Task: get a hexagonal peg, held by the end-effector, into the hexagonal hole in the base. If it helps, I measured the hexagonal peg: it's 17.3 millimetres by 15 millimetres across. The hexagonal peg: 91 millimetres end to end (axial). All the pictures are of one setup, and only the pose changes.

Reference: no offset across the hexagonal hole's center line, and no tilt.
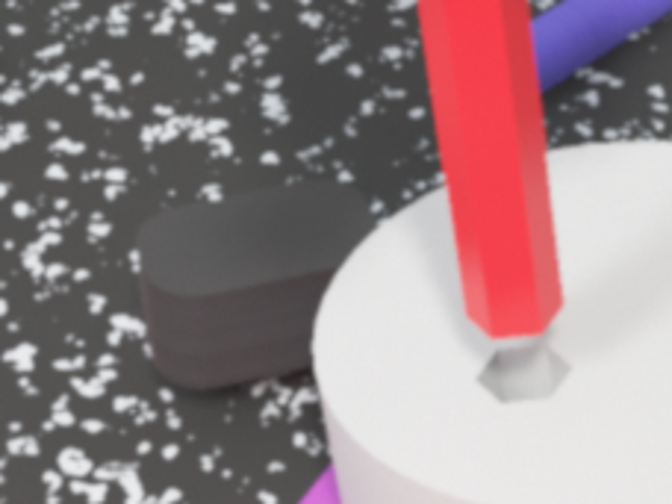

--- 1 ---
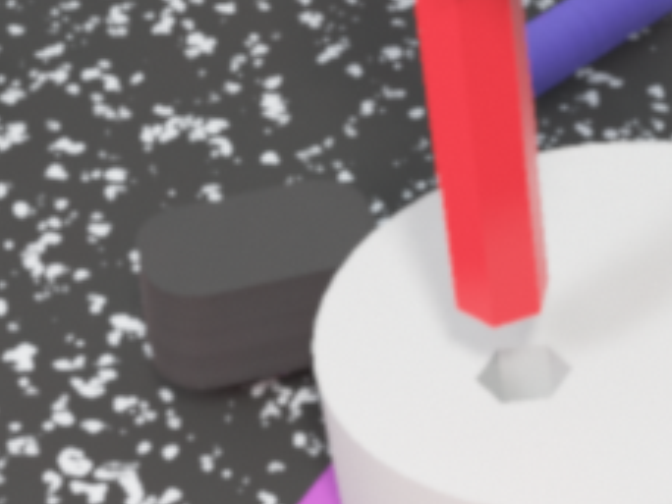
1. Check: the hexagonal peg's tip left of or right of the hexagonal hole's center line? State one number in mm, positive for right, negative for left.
-1.7
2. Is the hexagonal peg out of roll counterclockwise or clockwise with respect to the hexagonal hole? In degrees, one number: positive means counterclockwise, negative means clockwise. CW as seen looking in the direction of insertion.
+17
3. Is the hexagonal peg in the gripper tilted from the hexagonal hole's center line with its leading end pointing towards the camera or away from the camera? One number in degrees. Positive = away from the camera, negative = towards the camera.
+6

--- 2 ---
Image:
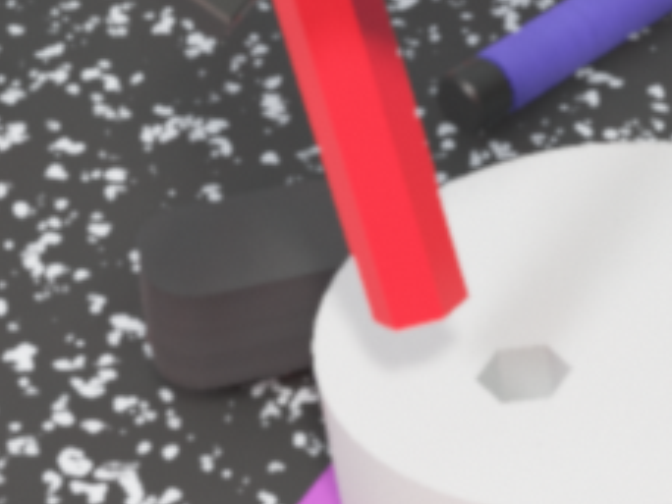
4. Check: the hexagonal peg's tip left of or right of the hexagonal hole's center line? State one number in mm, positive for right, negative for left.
-15.9
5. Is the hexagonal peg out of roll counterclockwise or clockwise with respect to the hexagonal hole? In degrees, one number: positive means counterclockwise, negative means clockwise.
0
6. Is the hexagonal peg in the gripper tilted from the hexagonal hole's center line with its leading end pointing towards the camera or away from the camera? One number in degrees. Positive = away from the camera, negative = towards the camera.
-17

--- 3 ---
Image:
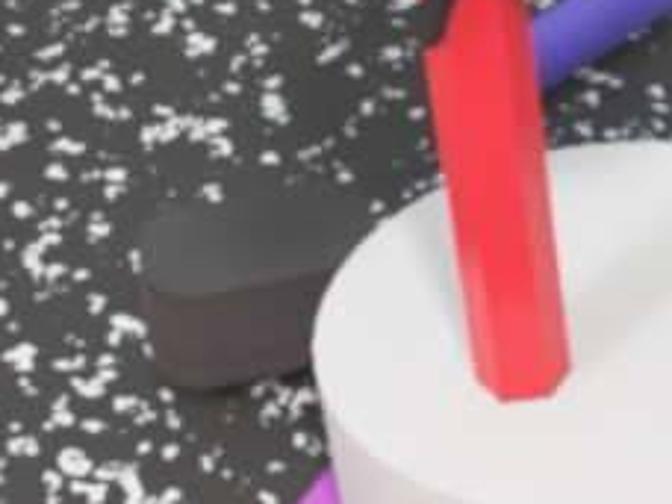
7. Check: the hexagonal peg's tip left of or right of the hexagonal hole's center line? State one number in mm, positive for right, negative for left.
-0.1
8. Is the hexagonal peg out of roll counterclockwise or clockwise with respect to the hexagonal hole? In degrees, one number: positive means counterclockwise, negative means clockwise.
0
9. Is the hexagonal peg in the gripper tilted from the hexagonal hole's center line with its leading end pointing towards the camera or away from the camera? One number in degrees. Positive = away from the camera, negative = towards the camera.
0

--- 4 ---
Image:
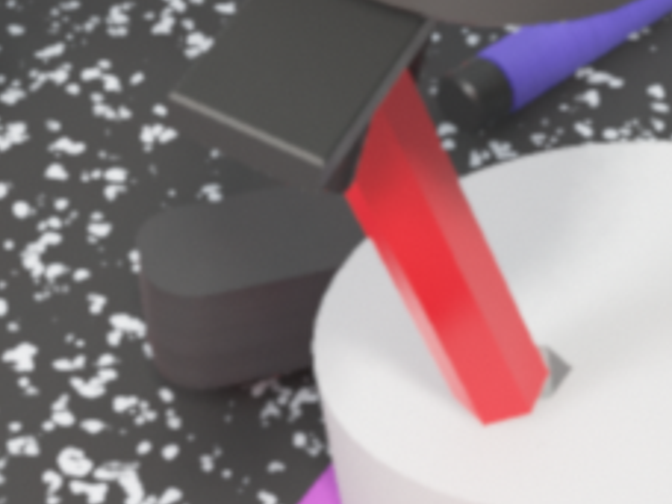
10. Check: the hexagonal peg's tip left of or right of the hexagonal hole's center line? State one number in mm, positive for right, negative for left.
-4.1
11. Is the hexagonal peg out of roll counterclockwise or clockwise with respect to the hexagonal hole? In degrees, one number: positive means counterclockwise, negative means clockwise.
+3
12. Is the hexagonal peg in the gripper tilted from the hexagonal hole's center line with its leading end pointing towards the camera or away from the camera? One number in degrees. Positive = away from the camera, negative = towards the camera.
+17

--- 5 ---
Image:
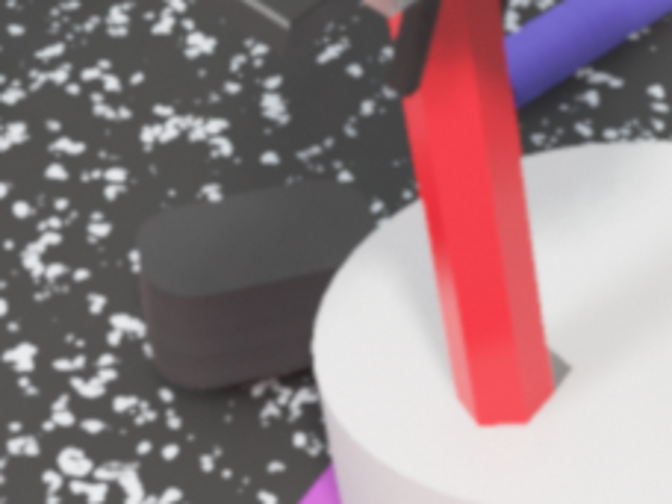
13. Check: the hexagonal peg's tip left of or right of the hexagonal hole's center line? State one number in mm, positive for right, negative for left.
-3.8
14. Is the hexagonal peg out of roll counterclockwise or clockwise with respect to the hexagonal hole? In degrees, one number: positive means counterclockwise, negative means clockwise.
-6
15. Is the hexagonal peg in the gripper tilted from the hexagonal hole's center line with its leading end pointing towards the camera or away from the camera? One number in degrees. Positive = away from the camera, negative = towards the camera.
+4

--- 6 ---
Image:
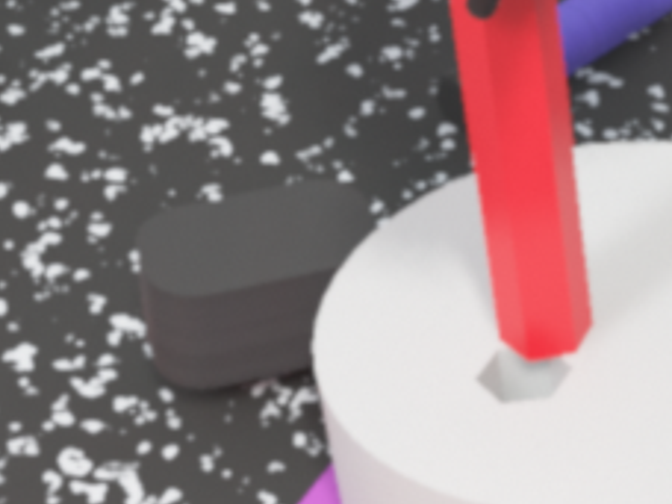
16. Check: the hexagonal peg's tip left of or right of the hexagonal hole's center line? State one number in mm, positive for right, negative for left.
+4.9
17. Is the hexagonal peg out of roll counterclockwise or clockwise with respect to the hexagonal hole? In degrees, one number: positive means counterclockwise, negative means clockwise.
+6
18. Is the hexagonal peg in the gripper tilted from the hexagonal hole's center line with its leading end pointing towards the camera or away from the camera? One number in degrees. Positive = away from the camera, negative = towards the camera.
0

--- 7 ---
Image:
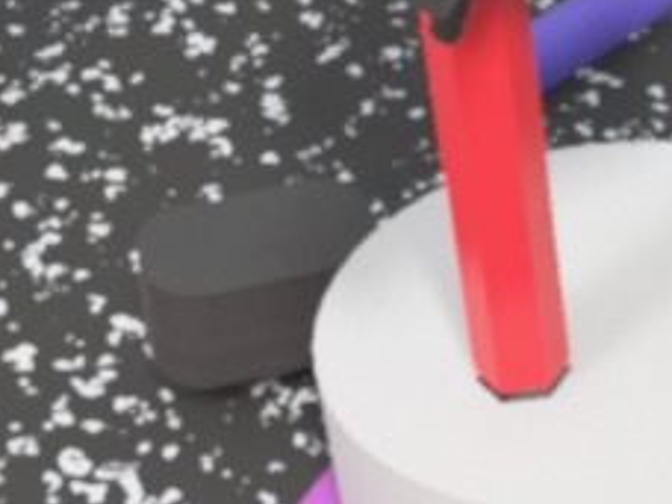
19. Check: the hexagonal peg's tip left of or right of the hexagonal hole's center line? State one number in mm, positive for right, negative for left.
-0.1
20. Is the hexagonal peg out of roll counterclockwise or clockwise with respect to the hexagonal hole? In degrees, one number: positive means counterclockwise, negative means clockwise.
0
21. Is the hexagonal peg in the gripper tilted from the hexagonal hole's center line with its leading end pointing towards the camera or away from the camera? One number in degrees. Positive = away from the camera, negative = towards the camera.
0
